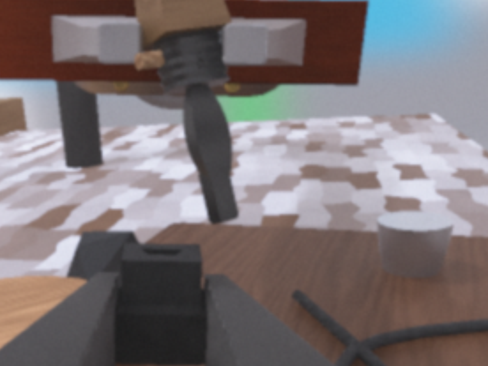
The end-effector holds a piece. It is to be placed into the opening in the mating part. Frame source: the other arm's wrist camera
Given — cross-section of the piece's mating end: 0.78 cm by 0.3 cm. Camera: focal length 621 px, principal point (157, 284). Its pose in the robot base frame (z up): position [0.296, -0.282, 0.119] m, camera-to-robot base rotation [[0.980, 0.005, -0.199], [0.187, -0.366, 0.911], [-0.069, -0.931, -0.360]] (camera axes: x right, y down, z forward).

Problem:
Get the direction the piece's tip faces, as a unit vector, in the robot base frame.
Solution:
[0.21, -0.18, -0.96]
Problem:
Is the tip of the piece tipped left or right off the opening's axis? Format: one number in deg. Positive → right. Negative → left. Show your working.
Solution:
Tip at (227, 221)
30 mm back along its center line: (197, 90)
If it were straight, that would be at (235, 84)
The difference has a component of 36.7 px left
At about 4.59 px/mm, that's 36.7 / 4.59 = 8.0 mm
Its rear end leans asin(8.0 / 30) = 15° that way, so its tip points right
Answer: 15
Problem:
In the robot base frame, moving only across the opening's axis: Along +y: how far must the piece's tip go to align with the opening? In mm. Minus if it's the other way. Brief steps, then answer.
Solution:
Move right ≈ -14.0 mm, along [0.99, 0.12, -0.08]
Move farther from the camera ≈ -16.0 mm, along [-0.12, 0.99, 0.01]
y: -14.0 × 0.12 + -16.0 × 0.99 = -17.5 mm
Answer: -17.5
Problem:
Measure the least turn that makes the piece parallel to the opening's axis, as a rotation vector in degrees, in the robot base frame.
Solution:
[10, 17, -1]
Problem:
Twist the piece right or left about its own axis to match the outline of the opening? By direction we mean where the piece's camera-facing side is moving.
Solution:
Left
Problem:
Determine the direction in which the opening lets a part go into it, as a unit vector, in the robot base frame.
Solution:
[-0.08, 0.00, -1.00]
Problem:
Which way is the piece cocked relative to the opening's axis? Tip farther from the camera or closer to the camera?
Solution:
Closer
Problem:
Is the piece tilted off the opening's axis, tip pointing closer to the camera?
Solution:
Yes
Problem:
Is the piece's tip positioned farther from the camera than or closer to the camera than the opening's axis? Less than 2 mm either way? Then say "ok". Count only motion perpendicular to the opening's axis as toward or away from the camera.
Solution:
Farther
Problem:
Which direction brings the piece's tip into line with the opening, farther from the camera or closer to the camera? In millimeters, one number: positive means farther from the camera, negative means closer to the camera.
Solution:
-16.0
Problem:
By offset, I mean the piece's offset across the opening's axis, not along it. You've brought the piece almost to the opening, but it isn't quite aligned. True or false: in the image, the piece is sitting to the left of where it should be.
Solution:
False
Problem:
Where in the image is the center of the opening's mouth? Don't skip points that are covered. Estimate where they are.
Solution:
(162, 251)
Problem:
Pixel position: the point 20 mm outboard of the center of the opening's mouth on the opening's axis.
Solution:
(163, 156)
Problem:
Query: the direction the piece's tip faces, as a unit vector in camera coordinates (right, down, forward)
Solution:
[0.24, 0.96, 0.14]
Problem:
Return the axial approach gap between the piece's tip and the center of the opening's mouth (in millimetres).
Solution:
2.6 mm
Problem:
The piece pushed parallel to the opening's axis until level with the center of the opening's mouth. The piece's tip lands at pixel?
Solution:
(226, 231)
